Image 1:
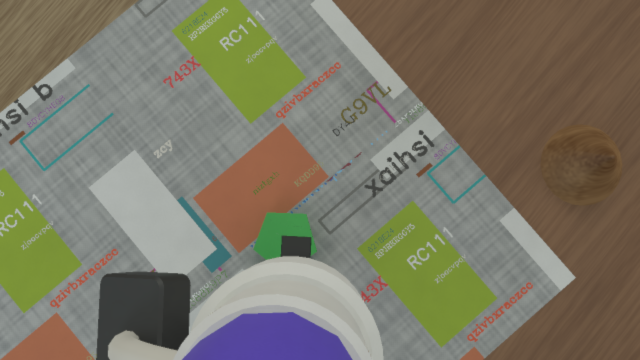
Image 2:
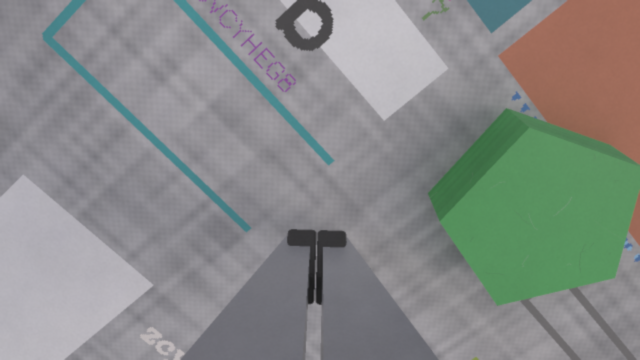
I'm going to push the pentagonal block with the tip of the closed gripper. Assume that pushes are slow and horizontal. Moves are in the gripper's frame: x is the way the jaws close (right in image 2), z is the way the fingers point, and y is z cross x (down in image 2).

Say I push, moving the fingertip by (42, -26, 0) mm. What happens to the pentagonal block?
It slides, and turns clockwise by about 45° (seen from above).

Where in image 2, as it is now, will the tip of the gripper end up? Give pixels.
(517, 143)

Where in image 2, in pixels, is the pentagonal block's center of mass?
(532, 208)

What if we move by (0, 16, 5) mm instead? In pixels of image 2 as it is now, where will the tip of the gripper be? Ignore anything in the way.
(315, 289)

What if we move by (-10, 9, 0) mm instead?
(274, 276)
